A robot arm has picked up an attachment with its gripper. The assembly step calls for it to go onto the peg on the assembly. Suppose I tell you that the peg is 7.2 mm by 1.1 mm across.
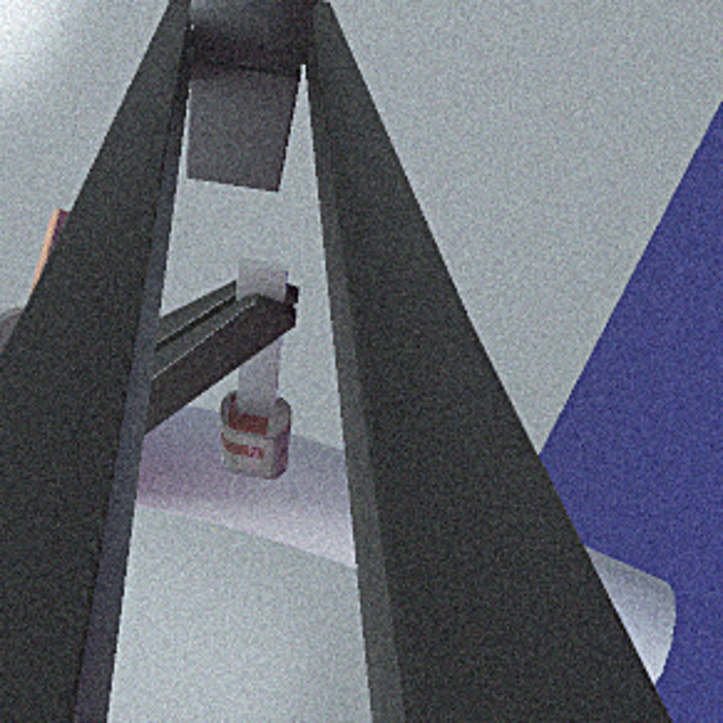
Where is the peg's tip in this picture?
x=262, y=264
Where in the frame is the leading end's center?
x=234, y=167
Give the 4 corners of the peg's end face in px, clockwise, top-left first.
x=237, y=256, x=288, y=264, x=287, y=272, x=236, y=264
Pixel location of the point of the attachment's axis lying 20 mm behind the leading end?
x=245, y=76
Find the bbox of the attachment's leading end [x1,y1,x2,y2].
[185, 141, 283, 193]
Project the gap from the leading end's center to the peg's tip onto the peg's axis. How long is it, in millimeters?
27.3 mm
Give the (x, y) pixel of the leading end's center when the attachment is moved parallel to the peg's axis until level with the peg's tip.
x=235, y=262
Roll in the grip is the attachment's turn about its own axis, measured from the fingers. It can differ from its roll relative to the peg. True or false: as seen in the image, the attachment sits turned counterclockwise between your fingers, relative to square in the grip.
False
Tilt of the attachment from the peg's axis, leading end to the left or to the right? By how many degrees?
3.4 degrees left
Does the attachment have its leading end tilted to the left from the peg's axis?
Yes
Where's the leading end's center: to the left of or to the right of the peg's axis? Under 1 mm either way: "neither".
Left
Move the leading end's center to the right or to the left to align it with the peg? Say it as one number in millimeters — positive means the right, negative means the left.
3.9
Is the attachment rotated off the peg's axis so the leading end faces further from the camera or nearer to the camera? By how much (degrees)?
0.2 degrees further
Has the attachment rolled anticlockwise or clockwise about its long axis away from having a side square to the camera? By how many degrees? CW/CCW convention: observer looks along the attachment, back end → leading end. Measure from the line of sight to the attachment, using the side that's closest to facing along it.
1.9 degrees clockwise
